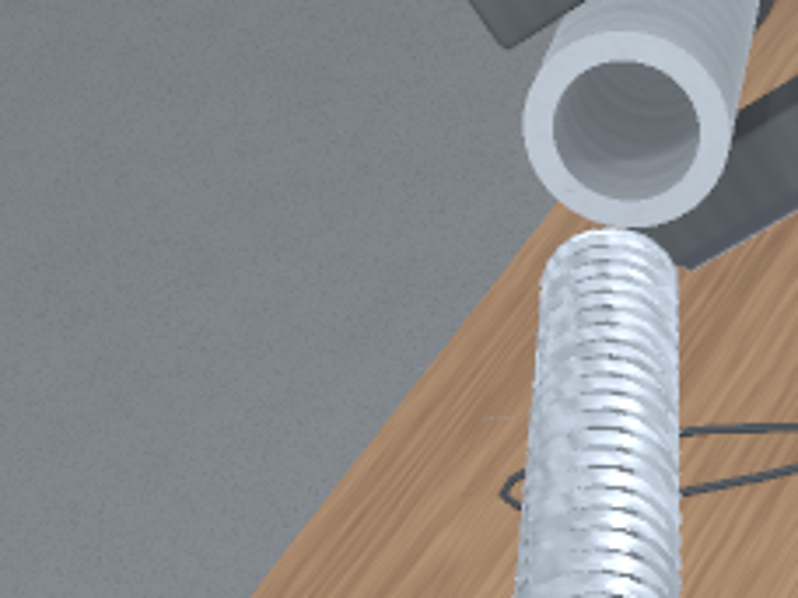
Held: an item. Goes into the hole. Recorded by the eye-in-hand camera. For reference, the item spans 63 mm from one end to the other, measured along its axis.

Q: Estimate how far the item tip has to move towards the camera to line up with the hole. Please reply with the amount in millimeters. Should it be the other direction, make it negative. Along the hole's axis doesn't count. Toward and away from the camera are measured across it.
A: 6
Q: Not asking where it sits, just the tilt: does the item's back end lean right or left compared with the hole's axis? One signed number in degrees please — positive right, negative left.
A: 8
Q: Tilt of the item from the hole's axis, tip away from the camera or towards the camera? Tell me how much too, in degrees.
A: Towards, 6°
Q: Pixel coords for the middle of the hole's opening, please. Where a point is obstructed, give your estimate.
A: [626, 132]
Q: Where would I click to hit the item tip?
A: [610, 282]
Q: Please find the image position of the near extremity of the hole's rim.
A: [646, 64]
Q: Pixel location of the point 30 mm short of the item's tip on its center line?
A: [598, 567]
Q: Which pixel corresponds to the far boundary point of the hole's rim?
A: [606, 197]
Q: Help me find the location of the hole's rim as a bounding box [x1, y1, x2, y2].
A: [553, 60, 699, 200]
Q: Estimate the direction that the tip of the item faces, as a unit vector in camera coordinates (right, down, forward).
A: [0.02, -0.65, 0.76]
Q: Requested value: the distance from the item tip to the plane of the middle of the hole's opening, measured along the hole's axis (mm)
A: 12 mm
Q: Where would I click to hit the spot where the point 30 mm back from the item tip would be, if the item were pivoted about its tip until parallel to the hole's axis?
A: [543, 510]
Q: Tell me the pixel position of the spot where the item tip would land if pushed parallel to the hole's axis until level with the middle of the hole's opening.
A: [631, 212]
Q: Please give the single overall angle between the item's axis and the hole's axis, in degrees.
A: 10°
